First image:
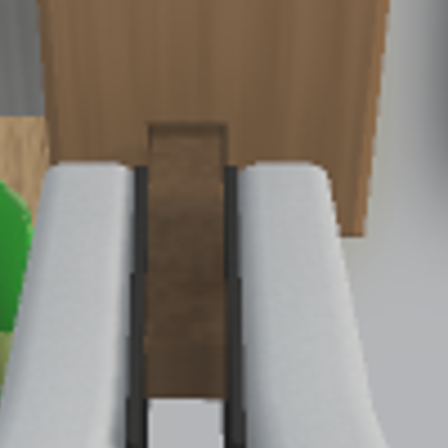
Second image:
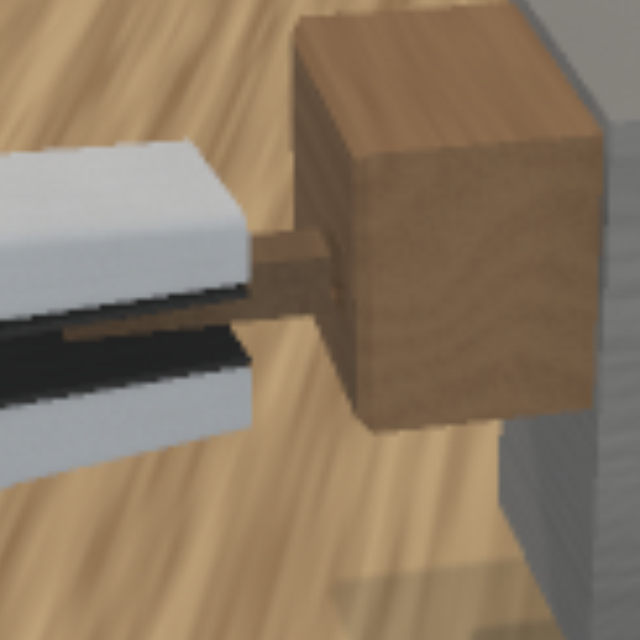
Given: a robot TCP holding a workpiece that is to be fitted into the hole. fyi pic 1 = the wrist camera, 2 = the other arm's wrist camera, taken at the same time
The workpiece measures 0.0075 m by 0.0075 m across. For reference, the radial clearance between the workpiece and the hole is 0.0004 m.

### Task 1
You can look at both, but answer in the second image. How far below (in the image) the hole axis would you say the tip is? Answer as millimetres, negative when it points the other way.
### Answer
0.0
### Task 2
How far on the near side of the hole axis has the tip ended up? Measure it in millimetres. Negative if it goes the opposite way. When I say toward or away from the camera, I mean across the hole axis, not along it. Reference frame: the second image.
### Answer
0.1
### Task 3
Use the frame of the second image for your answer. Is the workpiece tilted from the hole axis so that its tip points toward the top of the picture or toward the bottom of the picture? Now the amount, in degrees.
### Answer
0°
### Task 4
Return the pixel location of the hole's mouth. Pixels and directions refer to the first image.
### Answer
[186, 157]
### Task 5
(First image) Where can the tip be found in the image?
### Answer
[186, 164]
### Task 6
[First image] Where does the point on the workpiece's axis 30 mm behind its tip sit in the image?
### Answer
[185, 365]
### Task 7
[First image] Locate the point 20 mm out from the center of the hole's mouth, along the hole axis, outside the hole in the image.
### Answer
[186, 281]
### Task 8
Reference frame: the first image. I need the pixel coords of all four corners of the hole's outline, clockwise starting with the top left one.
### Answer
[148, 127], [224, 127], [223, 185], [149, 185]
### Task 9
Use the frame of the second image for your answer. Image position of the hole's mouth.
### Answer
[334, 269]
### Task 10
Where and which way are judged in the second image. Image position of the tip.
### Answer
[324, 270]
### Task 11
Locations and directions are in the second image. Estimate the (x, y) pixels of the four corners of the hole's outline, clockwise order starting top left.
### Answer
[327, 222], [341, 253], [342, 316], [328, 284]
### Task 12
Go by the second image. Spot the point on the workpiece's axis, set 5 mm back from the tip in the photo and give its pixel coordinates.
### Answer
[282, 274]
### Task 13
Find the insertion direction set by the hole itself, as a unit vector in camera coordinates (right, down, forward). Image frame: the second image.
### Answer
[0.95, -0.11, 0.30]
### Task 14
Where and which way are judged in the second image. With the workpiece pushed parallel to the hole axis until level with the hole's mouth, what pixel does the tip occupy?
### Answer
[335, 269]
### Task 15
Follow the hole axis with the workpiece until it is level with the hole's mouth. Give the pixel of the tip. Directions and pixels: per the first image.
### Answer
[186, 157]
